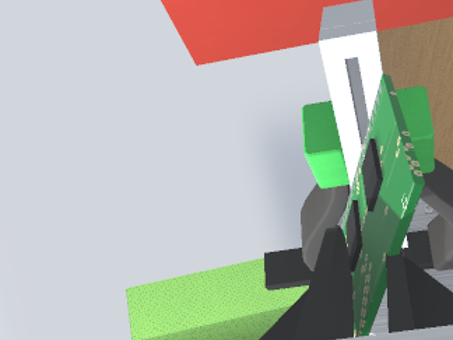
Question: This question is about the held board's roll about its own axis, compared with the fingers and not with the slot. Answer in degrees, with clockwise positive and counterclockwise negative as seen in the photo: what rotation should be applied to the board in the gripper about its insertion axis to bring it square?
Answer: -23°

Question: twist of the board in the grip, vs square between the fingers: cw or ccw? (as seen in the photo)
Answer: cw

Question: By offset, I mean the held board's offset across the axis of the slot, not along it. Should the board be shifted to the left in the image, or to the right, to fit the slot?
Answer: It should be shifted to the right.

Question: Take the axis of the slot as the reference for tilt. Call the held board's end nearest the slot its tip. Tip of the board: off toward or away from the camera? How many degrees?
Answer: Away, 2°

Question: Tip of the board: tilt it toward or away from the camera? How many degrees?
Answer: Toward, 2°

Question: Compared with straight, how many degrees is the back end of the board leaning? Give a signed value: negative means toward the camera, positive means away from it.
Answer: -2°

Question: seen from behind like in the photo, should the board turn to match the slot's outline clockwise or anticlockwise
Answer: anticlockwise

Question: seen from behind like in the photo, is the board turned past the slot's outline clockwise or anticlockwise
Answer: clockwise

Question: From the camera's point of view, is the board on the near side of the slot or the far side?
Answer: The near side.

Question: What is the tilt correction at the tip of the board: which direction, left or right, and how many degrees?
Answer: Right, 3°

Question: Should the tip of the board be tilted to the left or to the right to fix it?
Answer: The tip should be tilted to the right.

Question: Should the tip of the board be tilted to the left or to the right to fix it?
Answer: The tip should be tilted to the right.
